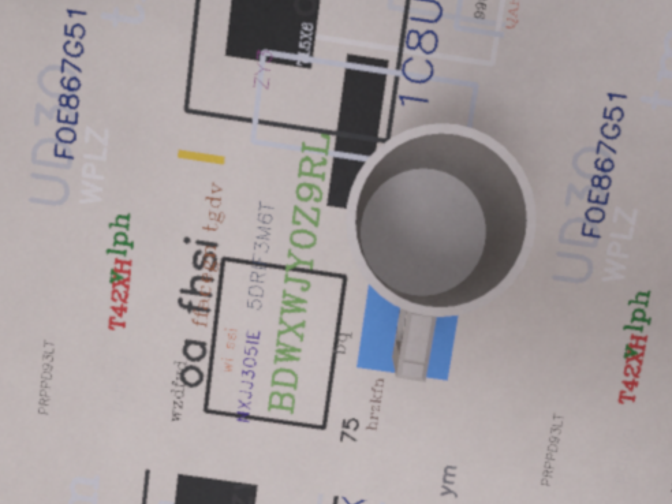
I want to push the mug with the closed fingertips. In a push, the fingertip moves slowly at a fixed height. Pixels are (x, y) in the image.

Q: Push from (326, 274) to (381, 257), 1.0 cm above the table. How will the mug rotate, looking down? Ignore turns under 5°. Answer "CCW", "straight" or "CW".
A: straight
